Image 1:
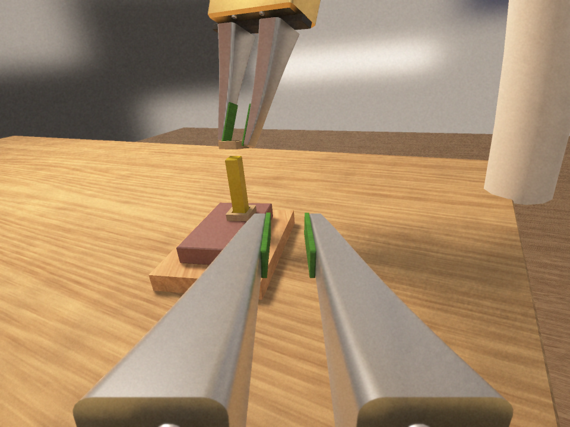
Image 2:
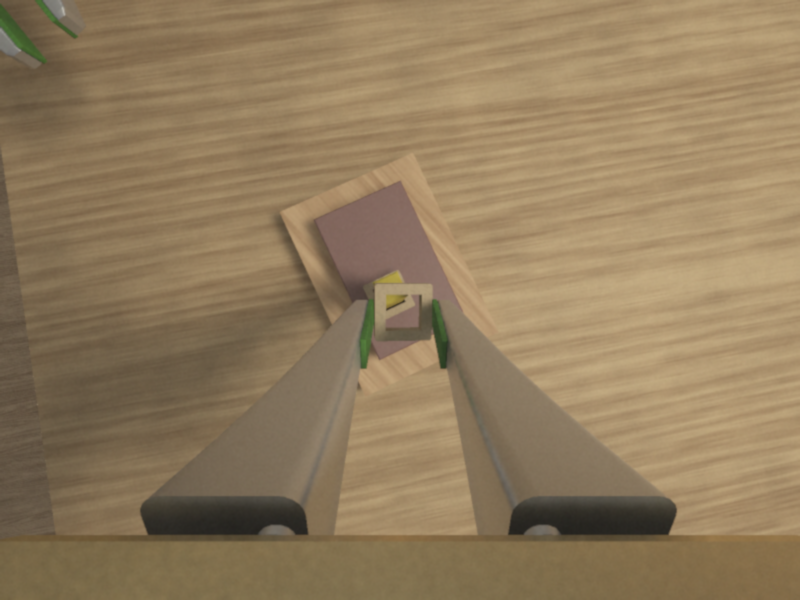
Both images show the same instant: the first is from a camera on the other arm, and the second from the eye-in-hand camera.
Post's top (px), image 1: (233, 157)
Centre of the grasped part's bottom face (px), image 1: (236, 148)
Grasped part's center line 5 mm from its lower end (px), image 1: (236, 143)
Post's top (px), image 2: (390, 288)
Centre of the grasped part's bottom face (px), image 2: (401, 310)
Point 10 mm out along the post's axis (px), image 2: (391, 286)
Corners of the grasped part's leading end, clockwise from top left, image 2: (374, 282), (429, 282), (428, 336), (374, 337)
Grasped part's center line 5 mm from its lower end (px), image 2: (403, 311)
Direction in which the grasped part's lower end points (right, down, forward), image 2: [-0.12, -0.12, 0.99]
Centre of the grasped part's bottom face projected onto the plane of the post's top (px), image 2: (401, 310)
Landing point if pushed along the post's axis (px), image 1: (237, 154)
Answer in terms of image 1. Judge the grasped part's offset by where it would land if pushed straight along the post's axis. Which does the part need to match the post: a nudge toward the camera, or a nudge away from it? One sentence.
It needs a nudge toward the camera.
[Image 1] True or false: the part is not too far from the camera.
False
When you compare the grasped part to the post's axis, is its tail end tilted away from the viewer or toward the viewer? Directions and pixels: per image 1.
Away
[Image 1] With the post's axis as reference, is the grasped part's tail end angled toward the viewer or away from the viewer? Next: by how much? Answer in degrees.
Away, 9.9 degrees
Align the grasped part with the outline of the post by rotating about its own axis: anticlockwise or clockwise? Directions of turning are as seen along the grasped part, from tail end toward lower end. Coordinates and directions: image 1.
Anticlockwise
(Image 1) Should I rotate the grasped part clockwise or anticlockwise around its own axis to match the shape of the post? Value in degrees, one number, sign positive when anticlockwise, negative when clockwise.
25.1
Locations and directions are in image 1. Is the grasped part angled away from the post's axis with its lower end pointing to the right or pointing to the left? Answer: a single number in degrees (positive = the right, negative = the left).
-4.0
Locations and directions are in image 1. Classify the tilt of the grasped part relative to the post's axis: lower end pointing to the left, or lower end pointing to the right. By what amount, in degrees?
Left, 4.0 degrees
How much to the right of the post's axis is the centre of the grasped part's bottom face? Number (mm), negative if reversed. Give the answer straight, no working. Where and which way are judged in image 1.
4.2
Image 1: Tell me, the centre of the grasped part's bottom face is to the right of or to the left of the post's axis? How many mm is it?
Right, 4.2 mm
